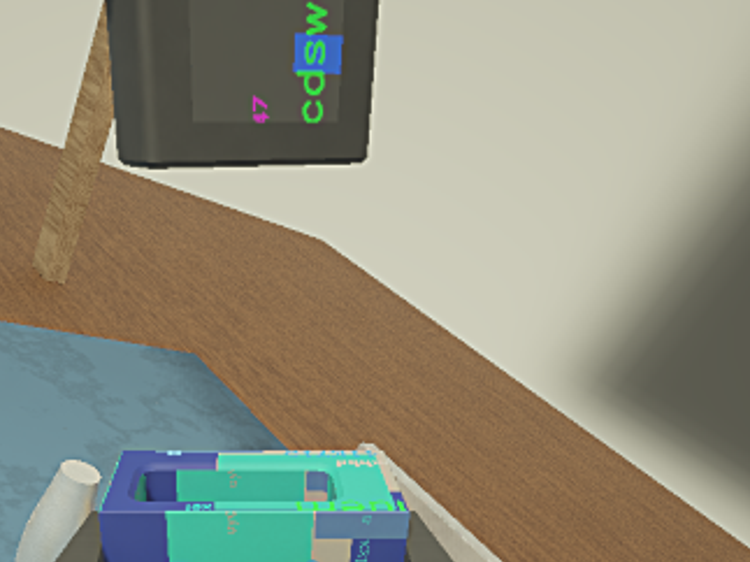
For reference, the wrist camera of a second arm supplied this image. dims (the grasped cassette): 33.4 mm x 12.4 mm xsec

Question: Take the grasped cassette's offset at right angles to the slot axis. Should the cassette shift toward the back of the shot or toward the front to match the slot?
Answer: Toward the back
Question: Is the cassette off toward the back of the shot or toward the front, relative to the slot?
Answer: Toward the front
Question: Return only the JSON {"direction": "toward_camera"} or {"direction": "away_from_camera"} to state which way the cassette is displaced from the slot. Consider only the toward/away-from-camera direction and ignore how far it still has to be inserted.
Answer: {"direction": "toward_camera"}
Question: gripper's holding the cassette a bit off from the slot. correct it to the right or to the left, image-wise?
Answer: to the left
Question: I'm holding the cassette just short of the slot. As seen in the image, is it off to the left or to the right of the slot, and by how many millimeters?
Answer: To the right, 1.7 mm
